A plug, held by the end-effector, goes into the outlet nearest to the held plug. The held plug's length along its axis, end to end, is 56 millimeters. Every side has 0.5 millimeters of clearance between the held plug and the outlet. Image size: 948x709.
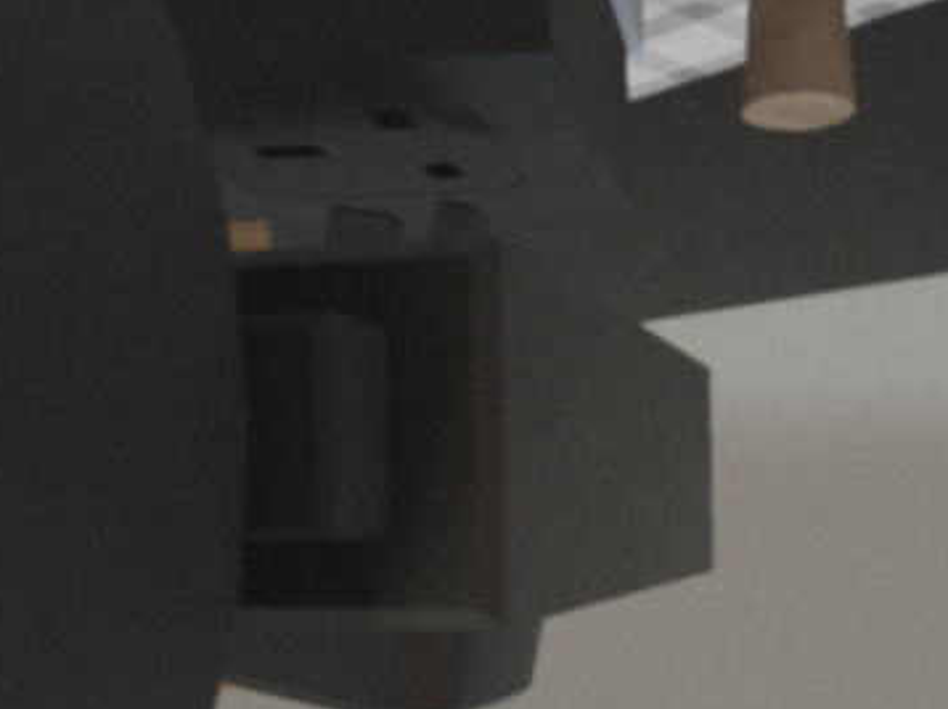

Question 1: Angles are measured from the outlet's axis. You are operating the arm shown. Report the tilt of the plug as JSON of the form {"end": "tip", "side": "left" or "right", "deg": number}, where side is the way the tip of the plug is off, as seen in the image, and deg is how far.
{"end": "tip", "side": "right", "deg": 11}
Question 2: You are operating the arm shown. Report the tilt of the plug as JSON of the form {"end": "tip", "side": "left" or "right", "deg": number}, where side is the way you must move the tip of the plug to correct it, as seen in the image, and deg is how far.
{"end": "tip", "side": "left", "deg": 11}
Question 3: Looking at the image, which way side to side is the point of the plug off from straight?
Right
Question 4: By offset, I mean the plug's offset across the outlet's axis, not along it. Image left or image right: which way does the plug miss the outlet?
Image right
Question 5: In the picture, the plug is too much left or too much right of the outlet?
Too much right
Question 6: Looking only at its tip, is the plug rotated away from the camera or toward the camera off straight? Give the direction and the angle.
Toward the camera, 4°
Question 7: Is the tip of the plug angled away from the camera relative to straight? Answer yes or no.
no
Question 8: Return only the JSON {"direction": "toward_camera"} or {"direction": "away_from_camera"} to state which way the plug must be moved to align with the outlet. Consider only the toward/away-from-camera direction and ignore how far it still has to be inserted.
{"direction": "away_from_camera"}
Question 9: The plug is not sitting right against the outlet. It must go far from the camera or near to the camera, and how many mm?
Far from the camera, by 13.1 mm.
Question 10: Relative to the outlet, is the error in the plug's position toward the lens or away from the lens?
Toward the lens
